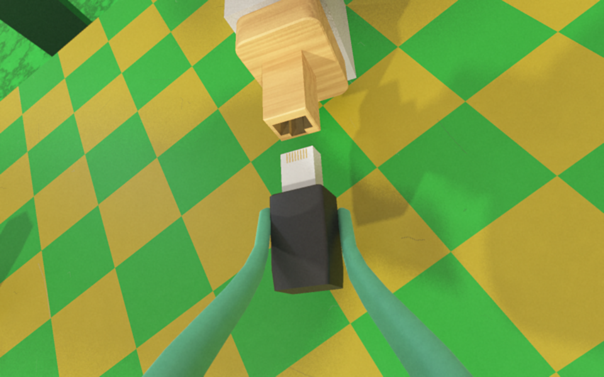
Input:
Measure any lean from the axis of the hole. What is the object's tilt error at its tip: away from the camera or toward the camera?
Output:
The tip is off by 3° toward the camera.

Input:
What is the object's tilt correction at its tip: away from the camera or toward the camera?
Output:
The tip needs 3° away from the camera.

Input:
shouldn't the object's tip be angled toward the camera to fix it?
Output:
no

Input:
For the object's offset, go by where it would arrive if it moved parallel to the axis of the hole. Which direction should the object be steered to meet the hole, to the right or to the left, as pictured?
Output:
It should be steered to the left.
